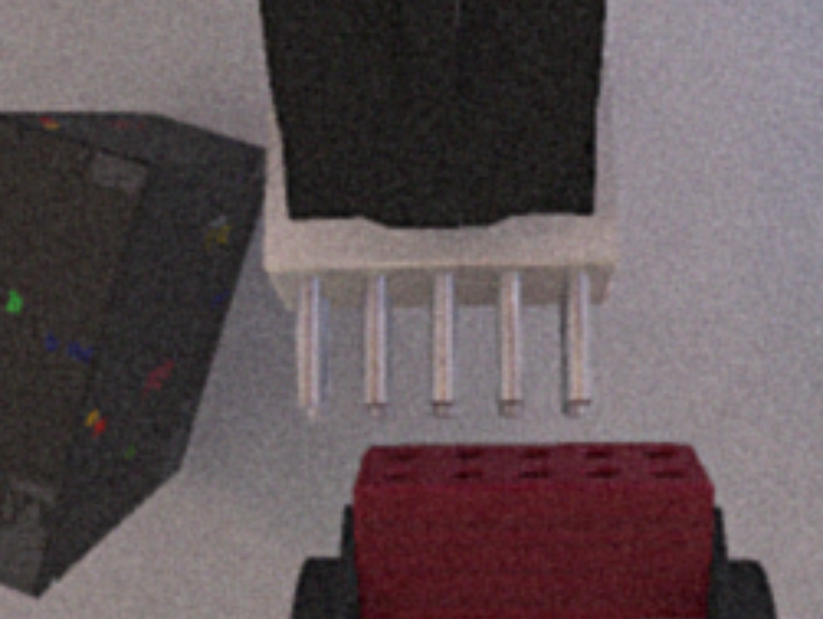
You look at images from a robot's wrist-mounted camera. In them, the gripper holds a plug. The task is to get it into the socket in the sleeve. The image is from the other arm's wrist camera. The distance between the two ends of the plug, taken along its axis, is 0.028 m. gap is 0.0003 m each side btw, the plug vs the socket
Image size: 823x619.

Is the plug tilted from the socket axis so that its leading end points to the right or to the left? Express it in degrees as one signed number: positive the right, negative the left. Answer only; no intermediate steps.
0
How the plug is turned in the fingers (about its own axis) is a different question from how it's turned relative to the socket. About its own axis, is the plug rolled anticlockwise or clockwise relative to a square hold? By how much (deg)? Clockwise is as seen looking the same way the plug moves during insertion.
0°
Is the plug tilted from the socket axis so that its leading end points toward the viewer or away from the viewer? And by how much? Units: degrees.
toward, 26°
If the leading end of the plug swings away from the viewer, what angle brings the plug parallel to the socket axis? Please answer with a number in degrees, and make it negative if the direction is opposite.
26
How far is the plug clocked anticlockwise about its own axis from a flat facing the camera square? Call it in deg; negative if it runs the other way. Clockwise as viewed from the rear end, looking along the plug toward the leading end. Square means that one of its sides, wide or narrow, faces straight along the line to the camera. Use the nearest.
-2
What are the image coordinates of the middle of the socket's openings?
(532, 462)
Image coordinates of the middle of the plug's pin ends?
(444, 410)
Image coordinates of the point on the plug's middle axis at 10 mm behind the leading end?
(443, 286)
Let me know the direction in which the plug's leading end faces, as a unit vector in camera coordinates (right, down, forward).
[0.01, 1.00, -0.04]
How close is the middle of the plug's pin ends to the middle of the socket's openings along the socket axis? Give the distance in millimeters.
4.2 mm
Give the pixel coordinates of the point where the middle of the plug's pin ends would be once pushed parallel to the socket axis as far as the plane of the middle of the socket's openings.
(445, 462)
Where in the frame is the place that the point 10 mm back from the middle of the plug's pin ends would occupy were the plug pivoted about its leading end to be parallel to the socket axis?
(441, 281)
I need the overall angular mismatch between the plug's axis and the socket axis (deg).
26°
